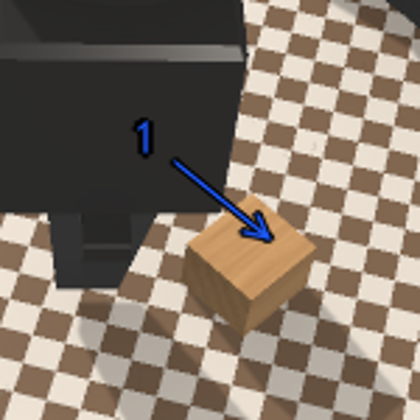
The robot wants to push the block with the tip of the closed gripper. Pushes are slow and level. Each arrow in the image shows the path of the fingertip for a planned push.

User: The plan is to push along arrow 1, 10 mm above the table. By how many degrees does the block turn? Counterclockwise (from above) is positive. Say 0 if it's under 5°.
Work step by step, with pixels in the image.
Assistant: The push goes from (175, 162) to (268, 237).
In the image, it goes mostly right.
The center of mass is at (247, 264).
The push's line passes above the center of mass.
Pushing right, above the center of mass, turns it clockwise.
Answer: -44
